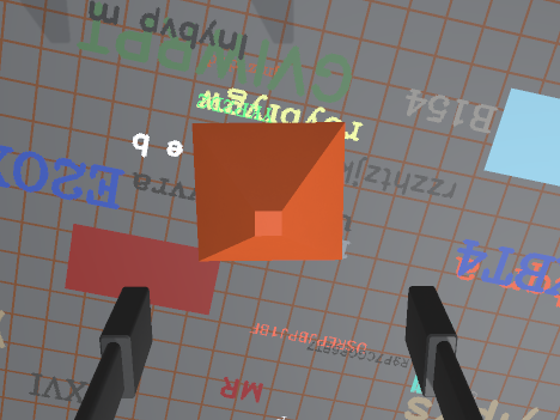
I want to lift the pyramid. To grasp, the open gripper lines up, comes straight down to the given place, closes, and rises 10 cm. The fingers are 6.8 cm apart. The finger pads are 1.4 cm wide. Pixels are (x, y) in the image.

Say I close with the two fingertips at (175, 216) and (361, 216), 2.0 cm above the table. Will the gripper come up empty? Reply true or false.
true
